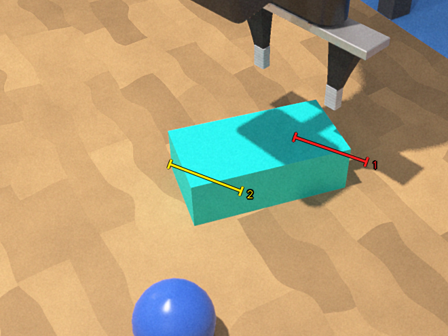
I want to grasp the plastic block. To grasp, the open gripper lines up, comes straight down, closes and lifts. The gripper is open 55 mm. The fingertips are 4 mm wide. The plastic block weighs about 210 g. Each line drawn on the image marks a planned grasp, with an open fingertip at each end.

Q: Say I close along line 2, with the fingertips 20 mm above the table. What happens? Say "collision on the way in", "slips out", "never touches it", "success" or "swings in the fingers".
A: collision on the way in
